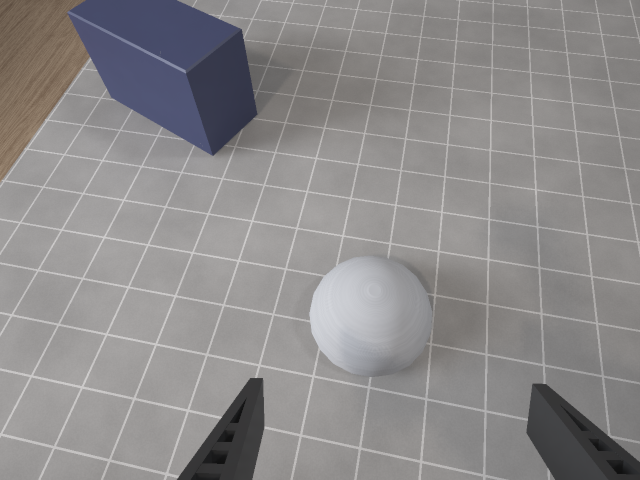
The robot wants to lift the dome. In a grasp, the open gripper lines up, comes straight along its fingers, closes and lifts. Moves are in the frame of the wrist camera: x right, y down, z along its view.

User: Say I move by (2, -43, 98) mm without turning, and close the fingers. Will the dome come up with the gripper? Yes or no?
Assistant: No

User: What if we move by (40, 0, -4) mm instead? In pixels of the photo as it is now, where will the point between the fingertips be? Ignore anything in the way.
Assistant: (525, 411)

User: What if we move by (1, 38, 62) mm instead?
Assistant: (375, 439)

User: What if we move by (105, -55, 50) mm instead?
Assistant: (620, 237)

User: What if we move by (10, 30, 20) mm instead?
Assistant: (413, 466)

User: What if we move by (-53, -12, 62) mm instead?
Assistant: (258, 331)

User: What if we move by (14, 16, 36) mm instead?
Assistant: (415, 413)
